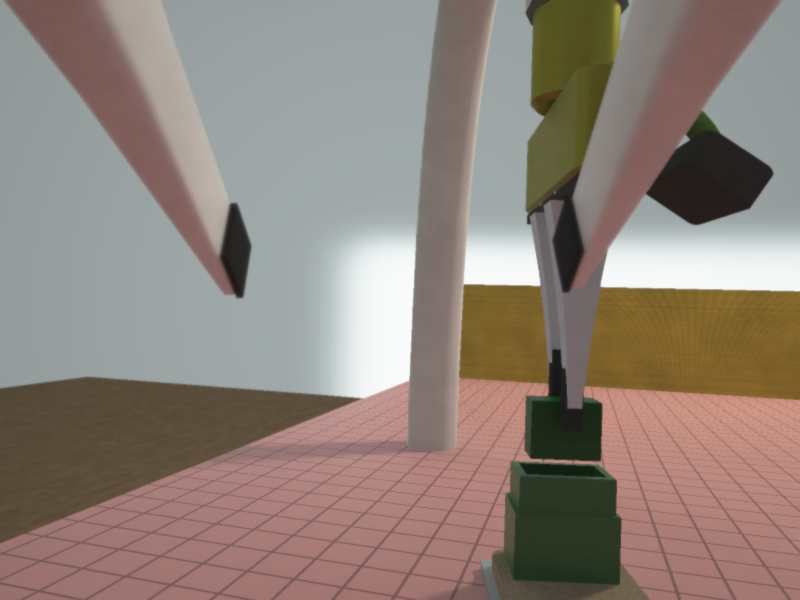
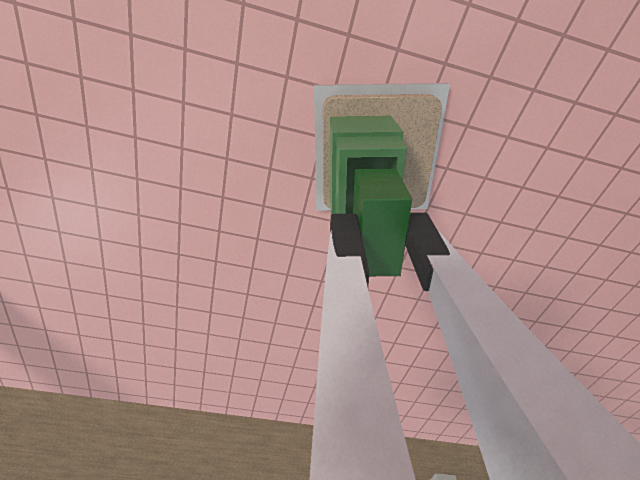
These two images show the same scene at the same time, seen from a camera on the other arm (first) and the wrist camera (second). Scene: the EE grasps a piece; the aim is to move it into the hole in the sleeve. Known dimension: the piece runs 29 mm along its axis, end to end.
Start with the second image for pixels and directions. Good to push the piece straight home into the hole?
Yes. It's lined up and straight, so guide it straight in.
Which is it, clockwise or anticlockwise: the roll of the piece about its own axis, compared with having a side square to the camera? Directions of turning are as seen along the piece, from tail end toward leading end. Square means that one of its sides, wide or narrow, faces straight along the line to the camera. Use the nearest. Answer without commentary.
Clockwise
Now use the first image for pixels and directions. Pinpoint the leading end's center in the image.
(561, 456)
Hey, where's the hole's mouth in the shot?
(561, 469)
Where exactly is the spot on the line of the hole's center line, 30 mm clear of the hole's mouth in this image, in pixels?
(563, 411)
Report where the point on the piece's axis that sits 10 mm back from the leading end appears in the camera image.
(562, 436)
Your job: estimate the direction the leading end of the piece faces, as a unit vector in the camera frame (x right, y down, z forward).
[-0.03, 1.00, -0.01]
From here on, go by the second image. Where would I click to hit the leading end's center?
(372, 205)
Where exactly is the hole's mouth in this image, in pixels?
(369, 198)
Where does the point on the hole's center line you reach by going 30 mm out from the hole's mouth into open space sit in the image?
(379, 231)
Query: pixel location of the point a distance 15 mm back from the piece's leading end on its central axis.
(377, 222)
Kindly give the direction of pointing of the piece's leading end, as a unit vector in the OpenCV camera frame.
[-0.01, -0.54, 0.84]
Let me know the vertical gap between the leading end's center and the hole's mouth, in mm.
7.2
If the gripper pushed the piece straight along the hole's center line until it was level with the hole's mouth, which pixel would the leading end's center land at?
(370, 198)
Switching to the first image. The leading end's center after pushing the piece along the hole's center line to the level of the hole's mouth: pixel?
(561, 470)
